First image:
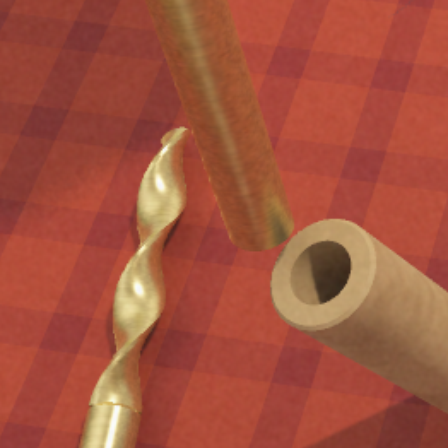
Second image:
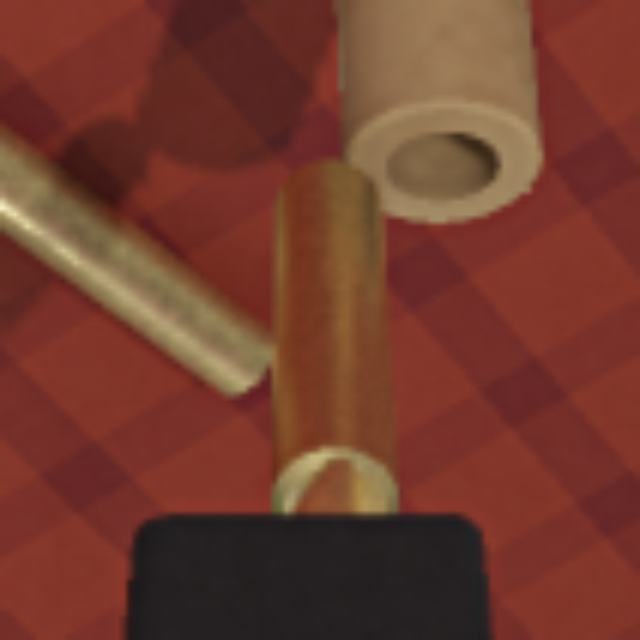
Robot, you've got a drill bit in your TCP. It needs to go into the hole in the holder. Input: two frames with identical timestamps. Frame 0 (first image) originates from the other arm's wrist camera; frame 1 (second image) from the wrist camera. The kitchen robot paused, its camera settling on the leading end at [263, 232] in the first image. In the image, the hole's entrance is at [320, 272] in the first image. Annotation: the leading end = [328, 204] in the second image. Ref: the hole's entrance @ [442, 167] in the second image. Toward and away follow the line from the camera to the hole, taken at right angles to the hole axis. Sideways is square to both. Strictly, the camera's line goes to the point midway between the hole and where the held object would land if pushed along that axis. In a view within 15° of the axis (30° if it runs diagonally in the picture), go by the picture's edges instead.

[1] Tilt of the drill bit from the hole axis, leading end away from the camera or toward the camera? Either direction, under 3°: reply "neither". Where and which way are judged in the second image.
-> away
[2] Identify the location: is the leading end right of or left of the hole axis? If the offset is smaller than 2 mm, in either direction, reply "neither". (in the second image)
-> left
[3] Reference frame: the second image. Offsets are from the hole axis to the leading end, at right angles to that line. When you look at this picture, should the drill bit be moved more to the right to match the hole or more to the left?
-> right
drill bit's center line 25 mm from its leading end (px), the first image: [198, 36]
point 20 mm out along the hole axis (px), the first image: [200, 194]
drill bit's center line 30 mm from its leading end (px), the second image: [334, 457]
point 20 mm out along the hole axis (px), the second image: [460, 443]
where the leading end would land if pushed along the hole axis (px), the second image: [327, 172]
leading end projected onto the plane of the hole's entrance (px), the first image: [276, 241]
